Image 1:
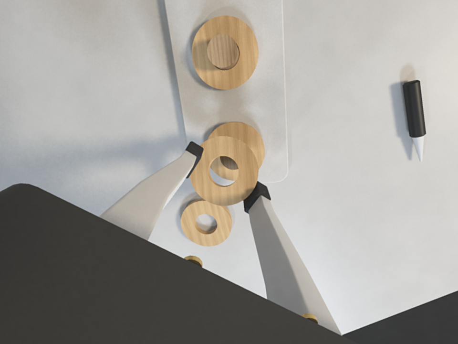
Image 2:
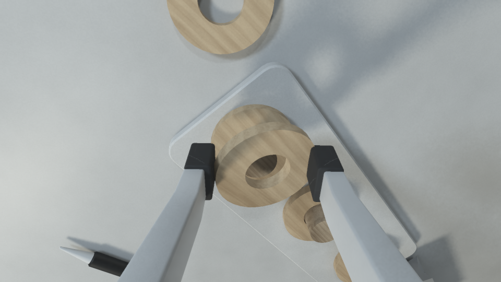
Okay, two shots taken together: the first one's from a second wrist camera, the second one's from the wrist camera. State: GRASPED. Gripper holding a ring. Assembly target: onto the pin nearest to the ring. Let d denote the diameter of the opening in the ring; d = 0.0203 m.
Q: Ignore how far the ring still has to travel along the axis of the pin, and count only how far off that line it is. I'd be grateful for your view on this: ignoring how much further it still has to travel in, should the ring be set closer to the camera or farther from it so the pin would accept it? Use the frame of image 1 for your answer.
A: closer

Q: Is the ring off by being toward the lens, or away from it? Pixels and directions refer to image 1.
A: Away from the lens, 7 mm.

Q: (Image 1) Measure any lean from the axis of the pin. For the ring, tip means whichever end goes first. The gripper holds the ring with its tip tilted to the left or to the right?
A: The tip is tilted to the right.

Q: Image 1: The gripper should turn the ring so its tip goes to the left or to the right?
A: So the tip goes to the left.

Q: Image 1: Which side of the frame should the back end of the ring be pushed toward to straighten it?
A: Right

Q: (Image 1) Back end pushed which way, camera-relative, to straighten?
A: Away from the camera.

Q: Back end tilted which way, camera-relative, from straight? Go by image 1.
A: Toward the camera.

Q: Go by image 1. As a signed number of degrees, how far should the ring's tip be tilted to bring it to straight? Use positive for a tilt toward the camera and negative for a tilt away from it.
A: +10.4°

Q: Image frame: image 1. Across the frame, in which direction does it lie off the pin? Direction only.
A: left

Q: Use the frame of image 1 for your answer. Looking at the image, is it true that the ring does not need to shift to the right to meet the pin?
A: No
